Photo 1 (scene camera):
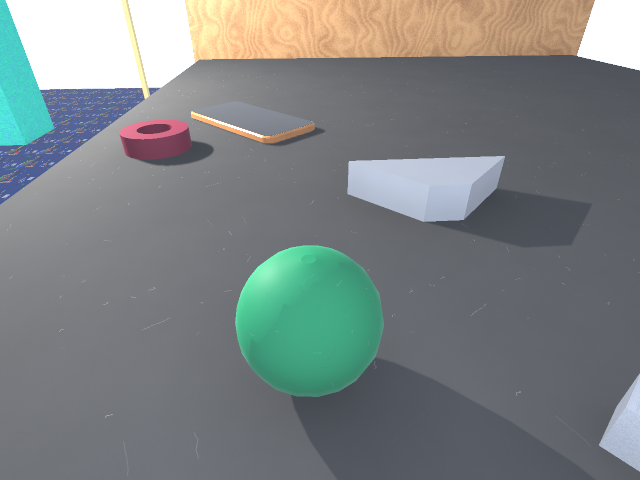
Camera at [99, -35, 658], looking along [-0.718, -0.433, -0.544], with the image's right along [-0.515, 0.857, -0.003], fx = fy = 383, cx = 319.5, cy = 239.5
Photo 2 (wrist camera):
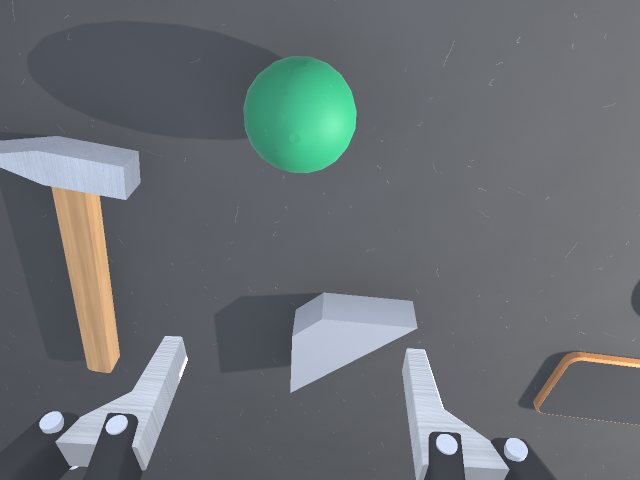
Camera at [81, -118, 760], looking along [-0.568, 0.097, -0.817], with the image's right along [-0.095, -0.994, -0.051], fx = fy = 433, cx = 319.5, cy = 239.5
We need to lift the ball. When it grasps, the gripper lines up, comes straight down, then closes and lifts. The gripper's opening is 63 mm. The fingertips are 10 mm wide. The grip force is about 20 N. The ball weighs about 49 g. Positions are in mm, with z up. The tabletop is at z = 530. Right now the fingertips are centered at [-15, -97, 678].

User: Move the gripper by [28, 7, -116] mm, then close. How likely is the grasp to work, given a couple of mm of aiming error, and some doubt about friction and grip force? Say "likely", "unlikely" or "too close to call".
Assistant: likely

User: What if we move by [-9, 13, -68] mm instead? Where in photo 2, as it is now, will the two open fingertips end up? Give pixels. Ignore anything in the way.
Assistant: [209, 239] and [355, 246]

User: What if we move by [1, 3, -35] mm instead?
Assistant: [207, 270] and [385, 279]

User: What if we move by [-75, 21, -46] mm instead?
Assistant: [215, 380] and [347, 388]
